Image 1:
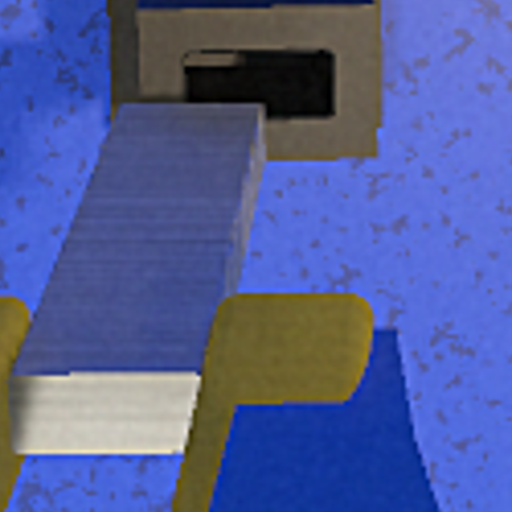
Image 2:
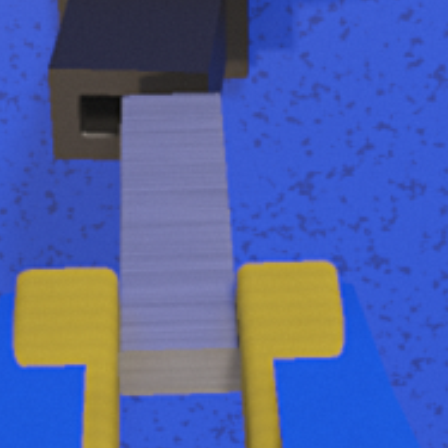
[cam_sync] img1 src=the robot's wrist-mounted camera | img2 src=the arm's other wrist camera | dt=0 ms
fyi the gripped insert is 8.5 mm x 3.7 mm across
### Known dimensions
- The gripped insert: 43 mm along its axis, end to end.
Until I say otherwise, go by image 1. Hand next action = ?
Tilt the gripped insert's rear end 7° right and 5° toward the top of the picture, pivoting on its tip. Move the gripped insert 0.0041 m right and 0.0022 m toward the top of the picture. Then guide it straight in.
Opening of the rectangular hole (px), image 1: (259, 85)
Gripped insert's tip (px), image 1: (192, 134)
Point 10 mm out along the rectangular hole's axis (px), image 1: (267, 118)
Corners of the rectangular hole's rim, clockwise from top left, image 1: (184, 54), (331, 50), (333, 116), (186, 120)
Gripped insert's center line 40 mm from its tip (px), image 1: (112, 392)
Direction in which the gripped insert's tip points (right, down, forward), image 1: [-0.01, -0.34, 0.94]
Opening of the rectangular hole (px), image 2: (129, 116)
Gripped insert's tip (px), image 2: (171, 114)
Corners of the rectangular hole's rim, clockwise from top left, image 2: (79, 95), (178, 98), (179, 137), (81, 134)
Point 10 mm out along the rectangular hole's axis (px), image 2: (116, 175)
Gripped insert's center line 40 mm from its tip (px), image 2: (179, 353)
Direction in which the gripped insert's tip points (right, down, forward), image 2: [-0.04, -0.49, 0.87]
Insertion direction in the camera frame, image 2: [0.07, -0.57, 0.82]
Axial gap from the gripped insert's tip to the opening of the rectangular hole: 0.0032 m
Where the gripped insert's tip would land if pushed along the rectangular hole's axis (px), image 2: (175, 96)
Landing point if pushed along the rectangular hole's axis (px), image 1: (190, 124)
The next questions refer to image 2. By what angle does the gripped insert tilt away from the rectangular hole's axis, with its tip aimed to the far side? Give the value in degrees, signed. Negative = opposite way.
6
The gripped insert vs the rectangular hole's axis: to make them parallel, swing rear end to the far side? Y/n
Yes
